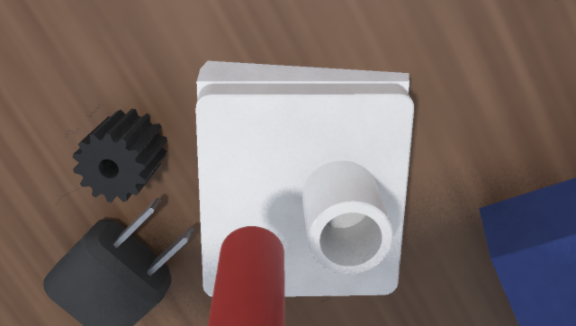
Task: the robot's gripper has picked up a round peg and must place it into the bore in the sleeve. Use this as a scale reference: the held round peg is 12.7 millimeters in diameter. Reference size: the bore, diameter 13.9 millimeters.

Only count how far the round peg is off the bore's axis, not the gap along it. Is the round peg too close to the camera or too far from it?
Too close
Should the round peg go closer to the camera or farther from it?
Farther
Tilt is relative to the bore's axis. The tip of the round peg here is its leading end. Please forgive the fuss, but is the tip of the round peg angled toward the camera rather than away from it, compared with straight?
No
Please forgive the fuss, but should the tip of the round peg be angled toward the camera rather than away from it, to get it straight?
Yes
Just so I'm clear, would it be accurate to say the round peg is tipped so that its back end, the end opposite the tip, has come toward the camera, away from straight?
Yes
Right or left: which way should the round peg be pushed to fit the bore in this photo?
It should be pushed to the right.
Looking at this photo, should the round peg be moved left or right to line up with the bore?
It should be moved right.
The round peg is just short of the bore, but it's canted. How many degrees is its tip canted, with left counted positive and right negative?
-2°
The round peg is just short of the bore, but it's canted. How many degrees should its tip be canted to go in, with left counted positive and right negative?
+2°
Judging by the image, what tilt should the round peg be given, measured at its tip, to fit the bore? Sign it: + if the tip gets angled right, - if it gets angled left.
-2°
